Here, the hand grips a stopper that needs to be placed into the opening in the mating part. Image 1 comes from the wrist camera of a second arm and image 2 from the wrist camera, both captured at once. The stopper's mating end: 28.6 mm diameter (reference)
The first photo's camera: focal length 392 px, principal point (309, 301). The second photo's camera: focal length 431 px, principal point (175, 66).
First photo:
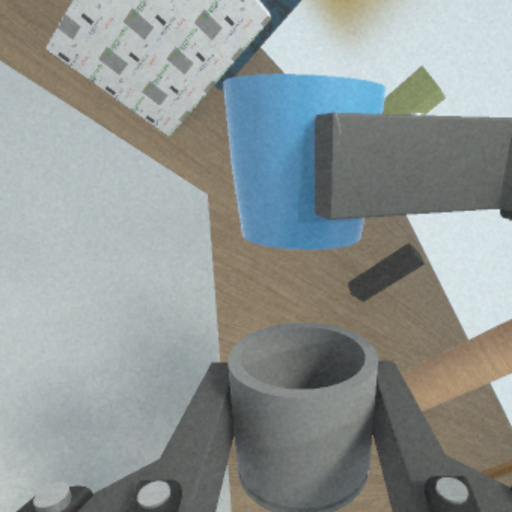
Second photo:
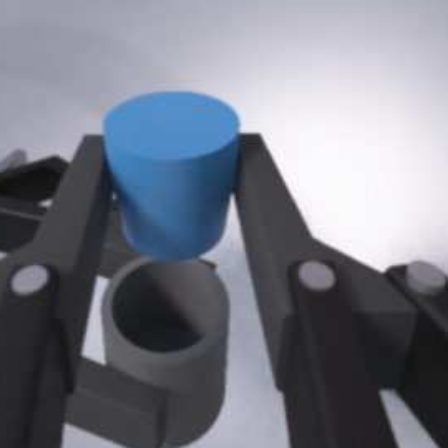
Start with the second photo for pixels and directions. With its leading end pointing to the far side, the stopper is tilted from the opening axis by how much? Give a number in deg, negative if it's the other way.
1.4

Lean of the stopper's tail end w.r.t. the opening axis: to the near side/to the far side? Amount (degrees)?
1.4° to the near side

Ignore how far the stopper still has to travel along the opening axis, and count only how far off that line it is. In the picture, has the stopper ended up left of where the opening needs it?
No

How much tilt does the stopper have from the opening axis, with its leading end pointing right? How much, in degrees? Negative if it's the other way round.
1.0

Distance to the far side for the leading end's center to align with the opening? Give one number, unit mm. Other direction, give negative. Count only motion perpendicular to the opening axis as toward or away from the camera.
1.0
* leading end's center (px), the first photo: (301, 234)
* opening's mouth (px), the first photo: (303, 353)
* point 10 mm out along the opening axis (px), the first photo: (302, 314)
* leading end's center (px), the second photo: (174, 220)
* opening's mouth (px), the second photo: (165, 300)
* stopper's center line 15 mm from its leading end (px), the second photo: (173, 170)
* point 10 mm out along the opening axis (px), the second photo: (164, 272)
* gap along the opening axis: 27.7 mm
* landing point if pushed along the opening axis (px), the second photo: (175, 303)
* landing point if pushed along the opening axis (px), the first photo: (302, 347)

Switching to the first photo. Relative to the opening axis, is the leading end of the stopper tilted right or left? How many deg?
1.7° left

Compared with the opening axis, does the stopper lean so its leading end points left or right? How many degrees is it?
1.7° left

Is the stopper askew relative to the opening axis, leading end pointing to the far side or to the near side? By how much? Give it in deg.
0.4° to the far side
